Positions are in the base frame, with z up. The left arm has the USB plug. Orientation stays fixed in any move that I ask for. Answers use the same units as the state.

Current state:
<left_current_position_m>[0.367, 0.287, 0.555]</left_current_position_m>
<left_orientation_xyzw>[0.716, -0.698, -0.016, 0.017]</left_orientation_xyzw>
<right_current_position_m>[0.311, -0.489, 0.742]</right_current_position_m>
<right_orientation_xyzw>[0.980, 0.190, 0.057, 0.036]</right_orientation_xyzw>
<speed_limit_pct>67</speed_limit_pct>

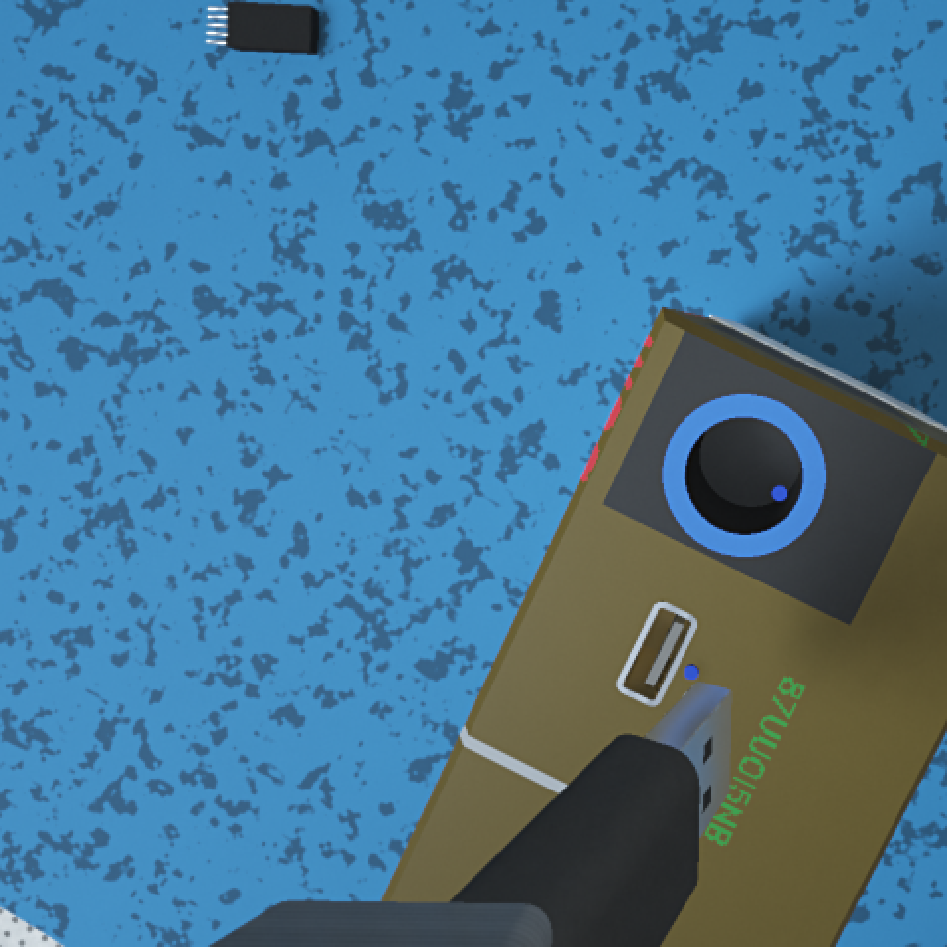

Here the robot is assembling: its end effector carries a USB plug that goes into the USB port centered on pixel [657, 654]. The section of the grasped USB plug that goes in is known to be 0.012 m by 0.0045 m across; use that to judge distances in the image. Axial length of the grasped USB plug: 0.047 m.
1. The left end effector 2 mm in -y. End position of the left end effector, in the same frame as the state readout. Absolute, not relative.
[0.367, 0.285, 0.555]
